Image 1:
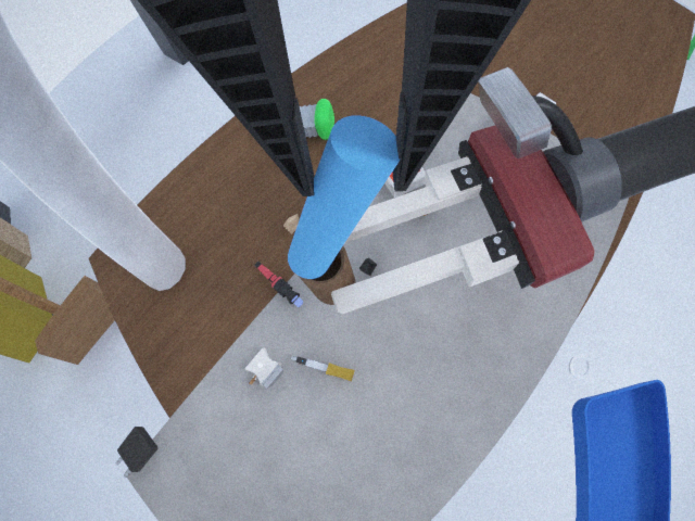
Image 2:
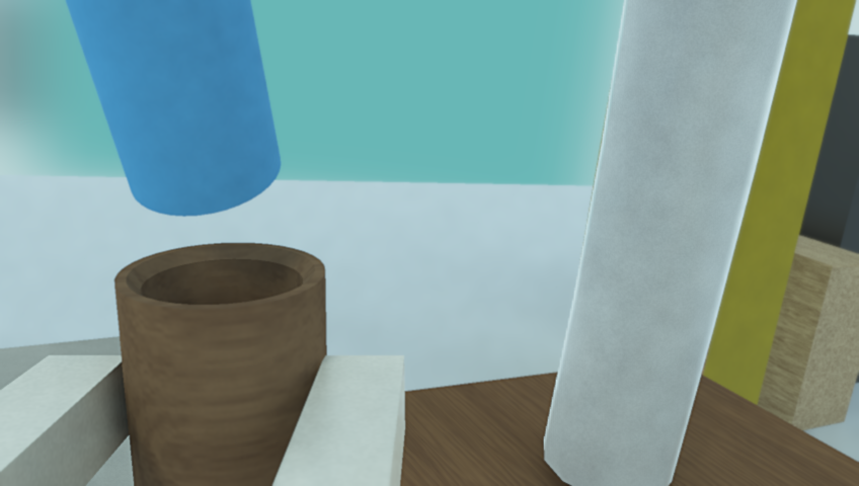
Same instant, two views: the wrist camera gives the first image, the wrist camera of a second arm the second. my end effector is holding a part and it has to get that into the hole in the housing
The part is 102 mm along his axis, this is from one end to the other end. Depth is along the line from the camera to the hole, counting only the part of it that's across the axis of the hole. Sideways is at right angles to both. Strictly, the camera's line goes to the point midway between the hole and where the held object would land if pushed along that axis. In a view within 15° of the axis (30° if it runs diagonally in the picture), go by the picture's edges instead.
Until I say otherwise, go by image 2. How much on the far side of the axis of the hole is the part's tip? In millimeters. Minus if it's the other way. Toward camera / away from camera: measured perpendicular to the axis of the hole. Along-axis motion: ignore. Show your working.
Image 2: tip at (206, 171), hole at (223, 271)
Image 1: tip at (308, 258), hole at (320, 260)
Let g be the gap along the axis, d the offset away from image 2's camera, and s the offset to the right in image 2
s ≈ -1.7 mm
In image 2 it looks 16.6 mm out along the axis: 0.95 g + 0.32 d = 16.6
In image 1 it looks -5.3 mm across the axis (right is positive): -1.0 d - 0.06 s = -5.3
Solving: g = 15.7 mm, d = 5.4 mm
Answer: 5.4
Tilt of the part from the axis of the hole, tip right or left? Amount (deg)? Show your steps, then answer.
Tip at (206, 171)
20 mm back along its center line: (177, 59)
If it were straight, that would be at (199, 46)
The difference has a component of 21.9 px left
At about 6.86 px/mm, that's 21.9 / 6.86 = 3.2 mm
Its rear end leans asin(3.2 / 20) = 9° that way, so its tip points right
Answer: Right, 9°
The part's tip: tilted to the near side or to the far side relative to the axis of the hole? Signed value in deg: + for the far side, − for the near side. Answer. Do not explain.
21
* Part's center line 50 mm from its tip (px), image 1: (329, 217)
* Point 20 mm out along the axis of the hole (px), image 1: (313, 248)
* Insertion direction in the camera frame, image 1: [0.11, 0.32, 0.94]
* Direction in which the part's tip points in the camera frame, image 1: [-0.28, 0.36, 0.89]
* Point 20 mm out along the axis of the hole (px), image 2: (216, 151)
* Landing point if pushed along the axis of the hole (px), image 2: (212, 262)
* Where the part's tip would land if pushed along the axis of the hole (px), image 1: (314, 267)
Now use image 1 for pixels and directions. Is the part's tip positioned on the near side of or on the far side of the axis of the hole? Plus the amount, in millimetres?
Near side, 1.8 mm
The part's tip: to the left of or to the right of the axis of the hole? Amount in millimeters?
Left, 5.4 mm
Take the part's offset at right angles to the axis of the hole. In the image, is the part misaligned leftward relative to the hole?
Yes
